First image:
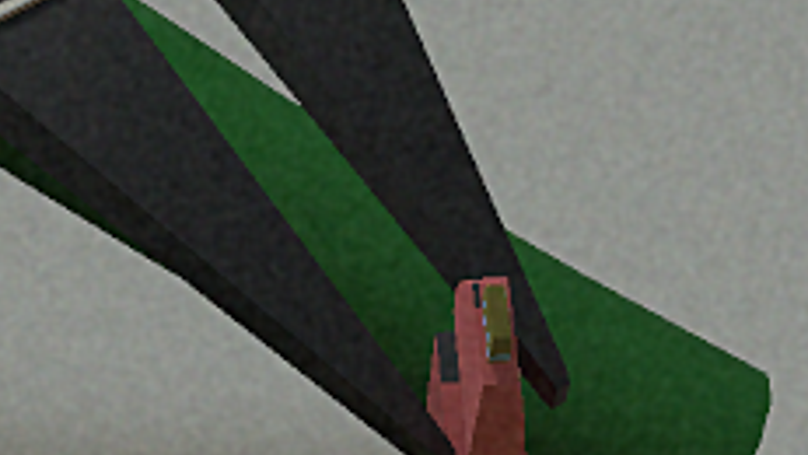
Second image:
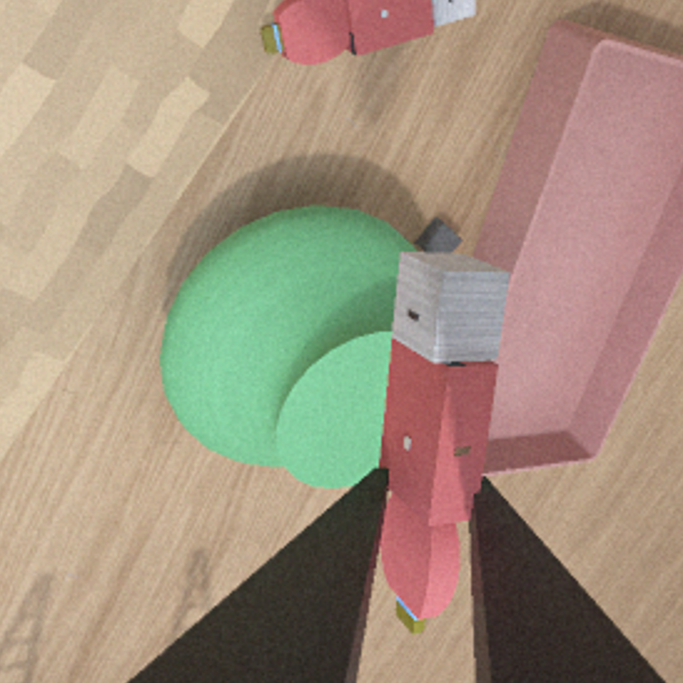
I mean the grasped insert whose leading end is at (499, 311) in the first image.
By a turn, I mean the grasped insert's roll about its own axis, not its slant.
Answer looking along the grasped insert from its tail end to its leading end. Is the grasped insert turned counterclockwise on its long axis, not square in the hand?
Yes

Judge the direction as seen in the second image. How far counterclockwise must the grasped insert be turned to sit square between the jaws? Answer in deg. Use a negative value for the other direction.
-29.7

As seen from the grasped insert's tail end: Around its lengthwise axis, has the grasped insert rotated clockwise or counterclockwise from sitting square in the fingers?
Counterclockwise

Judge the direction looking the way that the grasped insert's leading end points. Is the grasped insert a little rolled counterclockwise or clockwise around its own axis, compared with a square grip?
Counterclockwise
